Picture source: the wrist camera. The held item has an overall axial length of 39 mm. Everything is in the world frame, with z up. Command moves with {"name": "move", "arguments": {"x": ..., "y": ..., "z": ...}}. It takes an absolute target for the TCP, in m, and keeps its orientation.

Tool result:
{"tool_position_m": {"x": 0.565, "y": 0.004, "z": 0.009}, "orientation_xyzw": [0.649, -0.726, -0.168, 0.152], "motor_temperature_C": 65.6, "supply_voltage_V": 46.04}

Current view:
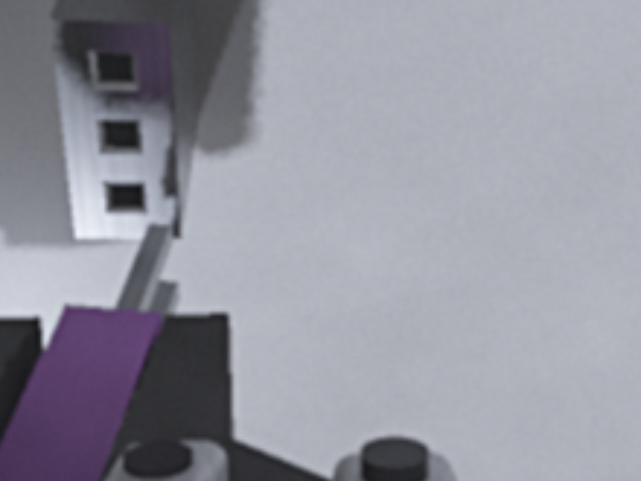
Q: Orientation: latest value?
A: [0.649, -0.726, -0.168, 0.152]
